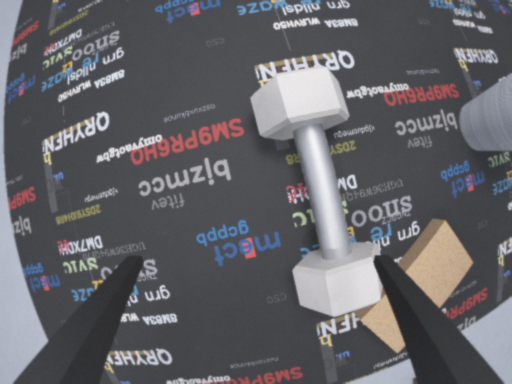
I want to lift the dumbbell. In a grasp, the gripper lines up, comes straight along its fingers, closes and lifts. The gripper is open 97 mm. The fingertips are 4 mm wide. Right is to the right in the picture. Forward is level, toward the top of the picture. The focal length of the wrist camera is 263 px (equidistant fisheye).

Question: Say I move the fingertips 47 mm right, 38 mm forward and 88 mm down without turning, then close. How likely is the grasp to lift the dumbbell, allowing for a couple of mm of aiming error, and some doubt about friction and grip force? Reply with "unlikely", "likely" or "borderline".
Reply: unlikely

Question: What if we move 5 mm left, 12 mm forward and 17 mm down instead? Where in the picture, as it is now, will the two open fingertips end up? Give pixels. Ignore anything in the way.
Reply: [146, 226] and [349, 226]

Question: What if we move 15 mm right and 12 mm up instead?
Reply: [166, 269] and [417, 261]
